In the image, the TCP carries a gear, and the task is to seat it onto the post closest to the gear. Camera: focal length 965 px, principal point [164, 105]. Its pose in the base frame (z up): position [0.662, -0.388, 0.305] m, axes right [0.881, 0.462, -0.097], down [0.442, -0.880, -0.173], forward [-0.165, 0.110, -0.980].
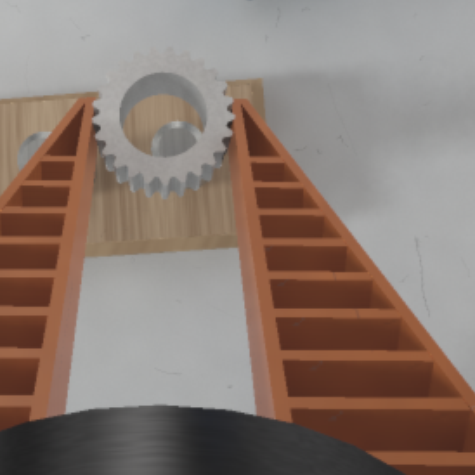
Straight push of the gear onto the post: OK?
No. Tilt the gear's upper end 6° left and 5° down in the image, pivoting on its lower end. Shift the gear 2 mm up in the image. Then slide it straight on.

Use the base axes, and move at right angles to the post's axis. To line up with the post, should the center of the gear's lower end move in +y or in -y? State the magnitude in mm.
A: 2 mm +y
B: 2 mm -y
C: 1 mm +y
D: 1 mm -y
A

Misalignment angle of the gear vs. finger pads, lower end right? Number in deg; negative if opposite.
0

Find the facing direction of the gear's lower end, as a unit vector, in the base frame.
[-0.05, -0.13, -0.99]

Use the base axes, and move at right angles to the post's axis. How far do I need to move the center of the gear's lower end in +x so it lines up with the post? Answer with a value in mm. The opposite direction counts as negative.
-1
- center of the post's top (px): [177, 147]
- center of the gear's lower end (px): [163, 133]
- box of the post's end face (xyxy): [158, 127, 197, 166]
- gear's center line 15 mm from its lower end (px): [163, 115]
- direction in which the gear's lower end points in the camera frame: [0.00, 0.26, 0.96]
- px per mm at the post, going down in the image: 3.9

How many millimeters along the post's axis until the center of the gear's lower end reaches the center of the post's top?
Can't tell exactly from nearly end-on: probably 35 to 60 mm. A look from the side would help.
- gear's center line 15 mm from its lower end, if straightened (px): [155, 122]
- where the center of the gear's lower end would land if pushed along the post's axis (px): [177, 155]
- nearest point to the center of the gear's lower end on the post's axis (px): [163, 123]
